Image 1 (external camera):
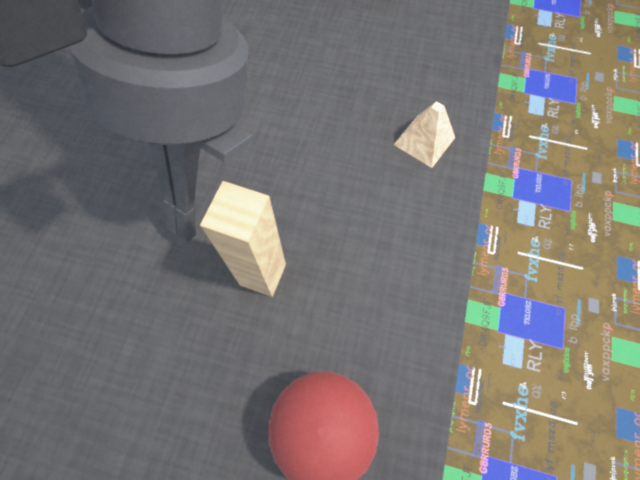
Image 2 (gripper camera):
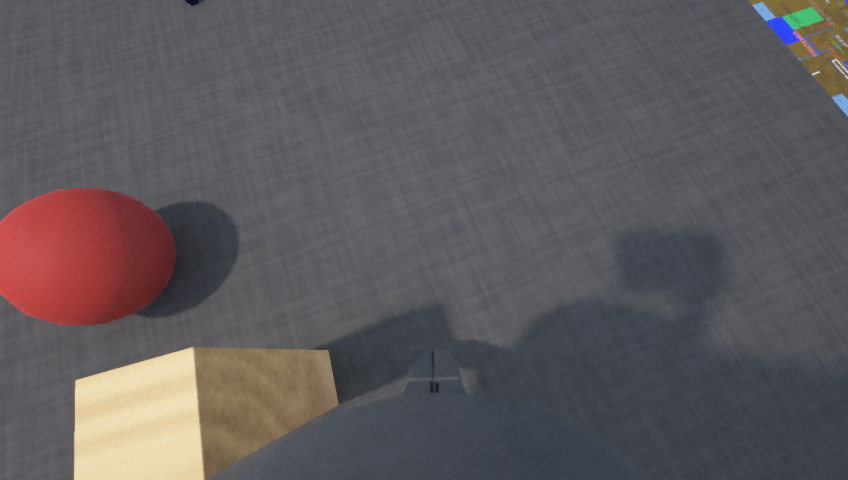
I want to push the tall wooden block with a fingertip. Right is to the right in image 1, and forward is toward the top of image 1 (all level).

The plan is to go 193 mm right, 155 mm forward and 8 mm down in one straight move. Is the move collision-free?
Yes.
